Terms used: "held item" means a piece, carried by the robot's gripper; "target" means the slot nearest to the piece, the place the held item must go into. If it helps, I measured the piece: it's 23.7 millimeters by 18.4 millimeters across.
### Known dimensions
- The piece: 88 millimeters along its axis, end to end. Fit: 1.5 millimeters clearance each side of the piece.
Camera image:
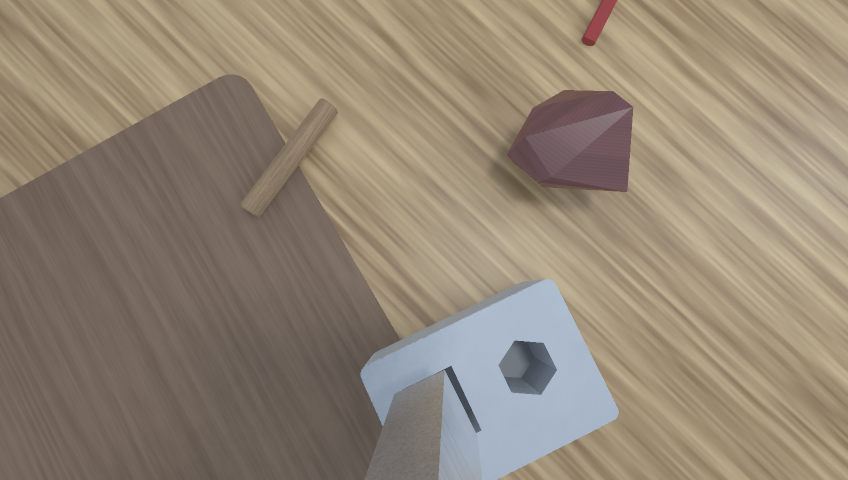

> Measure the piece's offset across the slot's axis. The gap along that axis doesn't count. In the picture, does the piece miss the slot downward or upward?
It misses upward in the picture.
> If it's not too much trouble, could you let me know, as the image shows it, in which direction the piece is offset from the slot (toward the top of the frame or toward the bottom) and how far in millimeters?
Toward the top of the frame, 5.1 mm
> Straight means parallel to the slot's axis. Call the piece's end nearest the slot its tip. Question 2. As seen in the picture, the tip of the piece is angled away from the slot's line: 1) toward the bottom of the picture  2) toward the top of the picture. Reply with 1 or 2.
2
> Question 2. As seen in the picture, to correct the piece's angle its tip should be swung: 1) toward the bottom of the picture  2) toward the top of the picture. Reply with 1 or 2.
1
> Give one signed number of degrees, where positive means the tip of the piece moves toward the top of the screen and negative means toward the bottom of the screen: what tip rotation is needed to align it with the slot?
-8.0
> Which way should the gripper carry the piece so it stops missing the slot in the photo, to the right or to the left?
It should carry it to the right.
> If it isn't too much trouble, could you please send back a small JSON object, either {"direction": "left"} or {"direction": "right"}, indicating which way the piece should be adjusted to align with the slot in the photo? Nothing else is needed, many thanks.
{"direction": "right"}
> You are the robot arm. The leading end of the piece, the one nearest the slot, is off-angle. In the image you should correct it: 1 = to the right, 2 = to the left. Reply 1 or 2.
2
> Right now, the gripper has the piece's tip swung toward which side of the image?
Right
